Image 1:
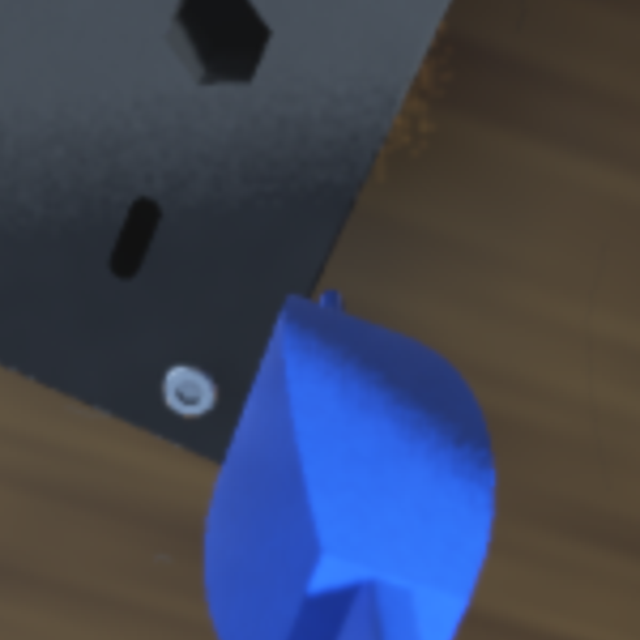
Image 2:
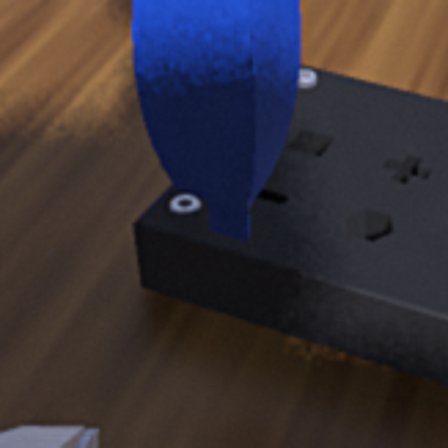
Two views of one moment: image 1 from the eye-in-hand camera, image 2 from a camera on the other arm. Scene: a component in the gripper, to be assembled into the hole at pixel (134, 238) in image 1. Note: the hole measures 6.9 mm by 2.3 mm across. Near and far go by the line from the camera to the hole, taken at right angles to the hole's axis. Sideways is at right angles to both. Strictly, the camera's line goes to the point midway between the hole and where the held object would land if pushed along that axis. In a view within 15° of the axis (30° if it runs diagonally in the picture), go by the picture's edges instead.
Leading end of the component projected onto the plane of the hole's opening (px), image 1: [326, 303]
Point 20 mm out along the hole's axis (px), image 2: [262, 80]
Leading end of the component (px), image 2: [229, 232]
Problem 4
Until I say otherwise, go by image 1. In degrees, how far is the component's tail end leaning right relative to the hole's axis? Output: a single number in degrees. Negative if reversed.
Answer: 7
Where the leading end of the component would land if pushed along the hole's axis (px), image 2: [231, 257]
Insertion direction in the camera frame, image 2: [-0.05, 0.79, 0.61]
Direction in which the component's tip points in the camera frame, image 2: [-0.09, 0.70, 0.71]
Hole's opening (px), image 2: [267, 195]
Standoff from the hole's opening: 4.6 mm
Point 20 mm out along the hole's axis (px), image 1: [85, 341]
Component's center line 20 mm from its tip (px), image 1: [335, 433]
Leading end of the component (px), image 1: [321, 325]
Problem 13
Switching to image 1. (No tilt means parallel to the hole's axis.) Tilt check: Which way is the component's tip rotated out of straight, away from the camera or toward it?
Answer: The tip is rotated 4° away from the camera.
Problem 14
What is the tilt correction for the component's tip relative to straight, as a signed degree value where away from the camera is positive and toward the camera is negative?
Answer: -4°
